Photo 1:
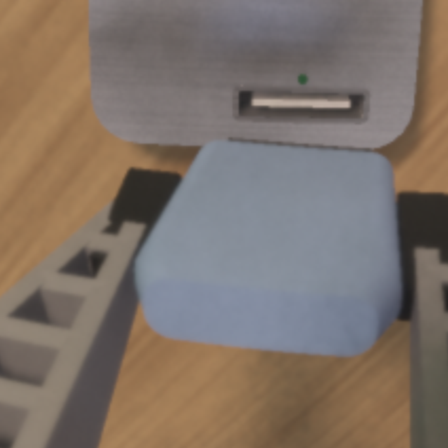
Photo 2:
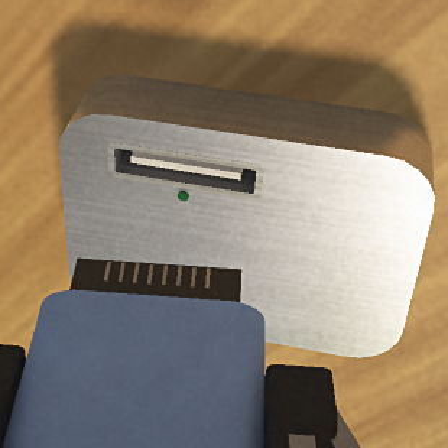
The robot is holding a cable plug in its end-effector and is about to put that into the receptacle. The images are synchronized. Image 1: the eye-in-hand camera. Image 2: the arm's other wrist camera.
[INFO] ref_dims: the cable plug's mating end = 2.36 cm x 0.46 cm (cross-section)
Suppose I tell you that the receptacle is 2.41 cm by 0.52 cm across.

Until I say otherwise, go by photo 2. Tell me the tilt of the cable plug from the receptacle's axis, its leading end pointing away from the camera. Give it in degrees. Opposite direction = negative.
-1.1

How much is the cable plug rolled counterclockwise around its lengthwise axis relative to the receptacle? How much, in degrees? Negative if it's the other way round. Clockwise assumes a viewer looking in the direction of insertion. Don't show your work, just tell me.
-0.3

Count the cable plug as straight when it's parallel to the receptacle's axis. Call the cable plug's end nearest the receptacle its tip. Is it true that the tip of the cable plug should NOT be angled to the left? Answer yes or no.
yes

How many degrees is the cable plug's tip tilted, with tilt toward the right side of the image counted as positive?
-8.5°

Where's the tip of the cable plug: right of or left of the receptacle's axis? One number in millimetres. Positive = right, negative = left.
1.6

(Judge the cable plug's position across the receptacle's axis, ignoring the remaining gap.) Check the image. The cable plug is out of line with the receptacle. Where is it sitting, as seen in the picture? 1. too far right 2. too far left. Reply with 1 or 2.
1
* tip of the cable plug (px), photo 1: x=298, y=156
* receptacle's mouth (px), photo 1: x=301, y=105
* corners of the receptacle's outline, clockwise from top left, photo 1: x=239, y=90, x=364, y=93, x=362, y=118, x=238, y=115
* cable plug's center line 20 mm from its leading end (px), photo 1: x=286, y=207
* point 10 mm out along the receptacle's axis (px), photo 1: x=304, y=125
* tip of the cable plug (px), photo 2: x=159, y=273
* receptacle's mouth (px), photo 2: x=184, y=170
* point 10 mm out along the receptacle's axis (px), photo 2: x=170, y=210
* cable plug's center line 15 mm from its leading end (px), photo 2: x=147, y=362
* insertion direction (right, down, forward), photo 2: [0.20, -0.55, 0.81]
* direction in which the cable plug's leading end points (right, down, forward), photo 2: [0.06, -0.61, 0.79]
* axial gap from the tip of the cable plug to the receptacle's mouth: 23.4 mm
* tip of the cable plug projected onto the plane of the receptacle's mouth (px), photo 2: x=193, y=172
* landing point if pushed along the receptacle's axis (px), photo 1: x=293, y=104

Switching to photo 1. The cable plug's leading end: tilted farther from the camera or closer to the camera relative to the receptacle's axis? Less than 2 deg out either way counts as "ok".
farther

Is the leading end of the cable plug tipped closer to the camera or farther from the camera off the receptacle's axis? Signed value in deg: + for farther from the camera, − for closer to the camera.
4.3
